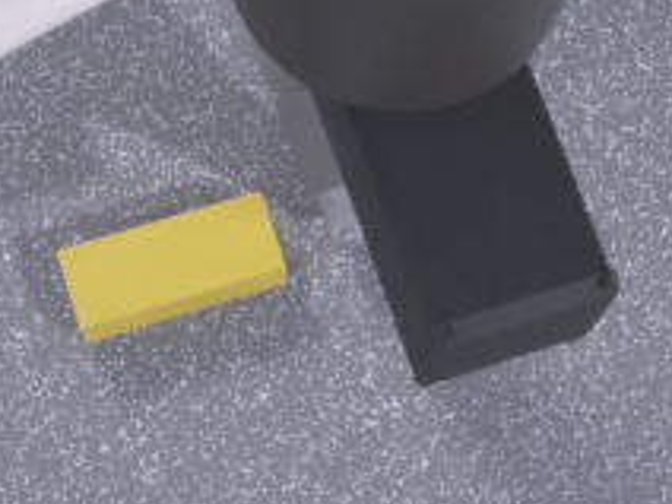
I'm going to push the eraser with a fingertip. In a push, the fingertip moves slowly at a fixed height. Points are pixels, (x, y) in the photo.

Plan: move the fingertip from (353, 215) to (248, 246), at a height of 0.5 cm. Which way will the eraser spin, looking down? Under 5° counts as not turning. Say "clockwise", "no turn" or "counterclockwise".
no turn

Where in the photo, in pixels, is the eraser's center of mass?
(172, 267)

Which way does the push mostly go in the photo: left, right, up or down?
left
